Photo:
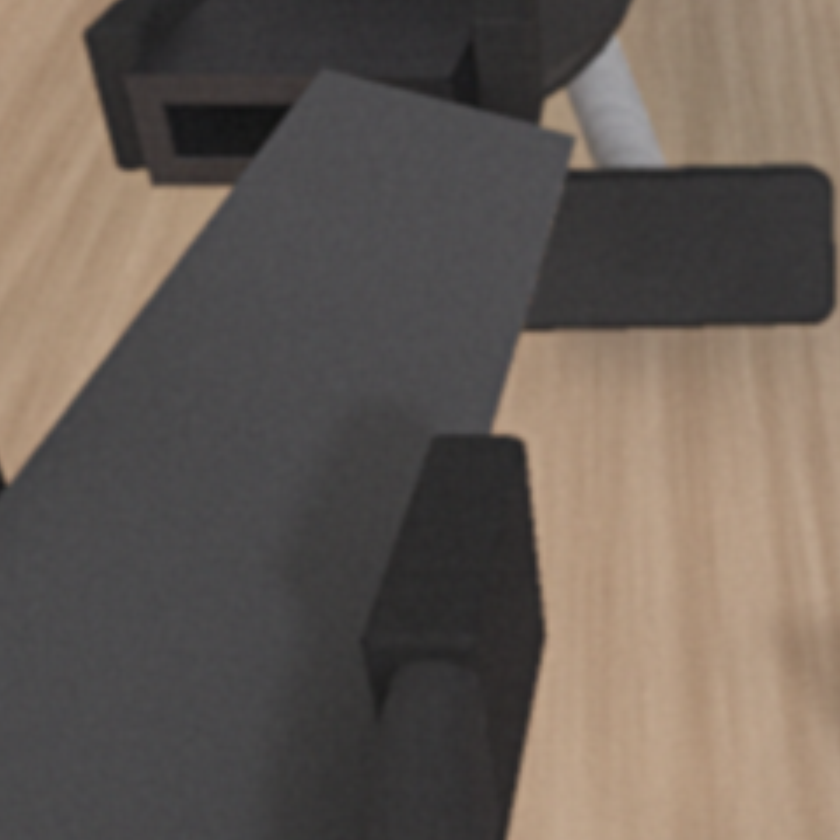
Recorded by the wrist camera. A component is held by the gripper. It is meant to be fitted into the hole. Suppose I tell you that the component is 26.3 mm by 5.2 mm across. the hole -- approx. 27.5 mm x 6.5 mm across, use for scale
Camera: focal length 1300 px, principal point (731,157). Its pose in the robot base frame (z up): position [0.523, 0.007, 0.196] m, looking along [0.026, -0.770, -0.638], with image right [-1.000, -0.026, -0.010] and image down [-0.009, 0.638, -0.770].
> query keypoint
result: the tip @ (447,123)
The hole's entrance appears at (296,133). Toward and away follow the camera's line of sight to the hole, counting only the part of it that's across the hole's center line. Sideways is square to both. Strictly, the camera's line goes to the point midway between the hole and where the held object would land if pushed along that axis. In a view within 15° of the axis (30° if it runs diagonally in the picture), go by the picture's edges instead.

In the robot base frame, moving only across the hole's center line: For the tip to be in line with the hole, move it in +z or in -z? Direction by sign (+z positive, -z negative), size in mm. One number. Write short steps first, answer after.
Move right ≈ -12.5 mm, along [-0.82, 0.12, -0.55]
Move away from the camera ≈ 12.6 mm, along [0.57, 0.17, -0.81]
z: -12.5 × -0.55 + 12.6 × -0.81 = -3.3 mm
Answer: -3.3
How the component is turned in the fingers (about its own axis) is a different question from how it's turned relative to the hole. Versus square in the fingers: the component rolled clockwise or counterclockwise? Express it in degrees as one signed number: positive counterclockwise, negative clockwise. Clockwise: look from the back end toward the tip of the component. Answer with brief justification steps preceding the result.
Across its tip, its midline runs from (319,90) to (571,156)
Square in the fingers, that would run from (320,123) to (574,124)
So it's rolled about 17° clockwise
Answer: -17
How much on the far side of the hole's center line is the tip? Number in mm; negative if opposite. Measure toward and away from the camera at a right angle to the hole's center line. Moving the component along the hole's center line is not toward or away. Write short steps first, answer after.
Tip at (447,123), hole at (296,133)
Gap along the axis ≈ 4.1 mm
Pushed straight in, it lands at (455,106)
Its miss has a component of 102.5 px towards the camera
Scale that way ≈ 8.15 px/mm
Offset = 102.5 / 8.15 = 12.6 mm
Answer: -12.6
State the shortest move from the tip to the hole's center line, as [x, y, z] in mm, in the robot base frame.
[17.4, 0.7, -3.2]
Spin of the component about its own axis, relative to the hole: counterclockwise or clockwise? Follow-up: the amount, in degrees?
Clockwise, 17 deg
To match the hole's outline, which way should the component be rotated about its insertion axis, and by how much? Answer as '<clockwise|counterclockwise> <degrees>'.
counterclockwise 17
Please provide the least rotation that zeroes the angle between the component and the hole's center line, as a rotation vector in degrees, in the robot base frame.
[0, 0, 0]
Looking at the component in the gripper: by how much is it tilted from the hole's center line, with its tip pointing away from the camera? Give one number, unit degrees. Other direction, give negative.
0
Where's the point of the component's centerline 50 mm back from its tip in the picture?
(285,446)
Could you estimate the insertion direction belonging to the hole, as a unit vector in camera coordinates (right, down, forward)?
[0.03, -0.46, 0.89]
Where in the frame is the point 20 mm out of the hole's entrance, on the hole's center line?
(227,229)
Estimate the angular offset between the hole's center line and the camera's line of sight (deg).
33 deg
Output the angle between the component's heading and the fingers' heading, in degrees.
0 deg
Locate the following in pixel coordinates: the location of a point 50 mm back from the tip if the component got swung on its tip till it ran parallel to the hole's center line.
(285,446)
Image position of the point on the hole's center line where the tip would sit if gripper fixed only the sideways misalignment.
(284,151)
